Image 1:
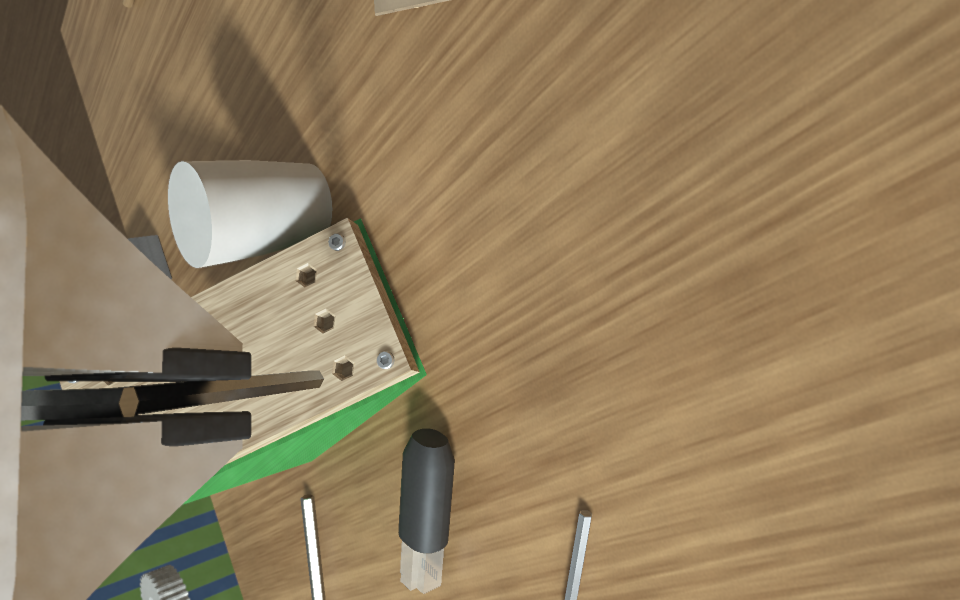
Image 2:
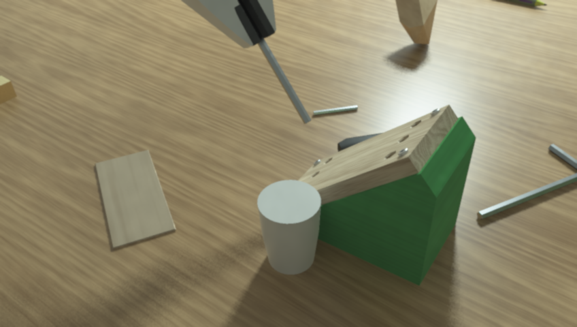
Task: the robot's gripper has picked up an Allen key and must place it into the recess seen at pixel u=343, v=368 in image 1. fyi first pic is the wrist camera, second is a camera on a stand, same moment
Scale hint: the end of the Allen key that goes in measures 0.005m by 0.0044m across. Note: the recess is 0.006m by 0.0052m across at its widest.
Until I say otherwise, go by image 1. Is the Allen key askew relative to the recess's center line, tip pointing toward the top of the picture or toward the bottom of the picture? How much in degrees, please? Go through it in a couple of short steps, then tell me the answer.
Tip at (315, 379)
50 mm back along its center line: (222, 389)
If it were straight, that would be at (211, 362)
The difference has a component of 25.1 px toward the bottom of the picture
At about 5.26 px/mm, that's 25.1 / 5.26 = 4.8 mm
Its back end leans asin(4.8 / 50) = 6° that way, so its tip points toward the top of the picture
So: 6 degrees up

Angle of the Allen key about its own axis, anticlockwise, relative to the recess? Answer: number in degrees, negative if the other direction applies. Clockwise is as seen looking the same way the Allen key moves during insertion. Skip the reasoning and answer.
-23

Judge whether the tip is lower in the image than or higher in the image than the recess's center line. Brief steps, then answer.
Tip at (315, 379), recess at (343, 368)
Gap along the axis ≈ 25.5 mm
Pushed straight in, it lands at (351, 384)
Its miss has a component of 14.8 px toward the bottom of the picture
Scale that way ≈ 3.57 px/mm
Offset = 14.8 / 3.57 = 4.1 mm
So: lower

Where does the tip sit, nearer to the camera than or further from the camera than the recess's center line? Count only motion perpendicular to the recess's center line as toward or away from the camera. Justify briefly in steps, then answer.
Image 1: tip at (315, 379), recess at (343, 368)
Image 2: tip at (308, 122), recess at (328, 160)
Let g be the gap along the axis, d the offset away from image 1's camera, and s the offset downward in image 1
s ≈ 4.2 mm
In image 1 it looks 6.2 mm out along the axis: 0.37 g + 0.93 d - 0.02 s = 6.2
In image 2 it looks 25.8 mm out along the axis: 0.98 g - 0.21 d + 0.03 s = 25.8
Solving: g = 25.5 mm, d = -3.4 mm
So: nearer

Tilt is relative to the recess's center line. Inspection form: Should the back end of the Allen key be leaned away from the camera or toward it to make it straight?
The back end should be leaned 4° away from the camera.

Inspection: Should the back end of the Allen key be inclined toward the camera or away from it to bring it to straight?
The back end should be inclined 4° away from the camera.
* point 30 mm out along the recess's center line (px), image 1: (298, 358)
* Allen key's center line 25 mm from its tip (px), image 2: (286, 86)
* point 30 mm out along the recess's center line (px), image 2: (299, 120)
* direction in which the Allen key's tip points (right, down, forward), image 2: [0.51, 0.86, 0.09]
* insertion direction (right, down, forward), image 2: [0.58, 0.80, 0.17]
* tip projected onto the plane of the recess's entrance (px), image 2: (332, 156)
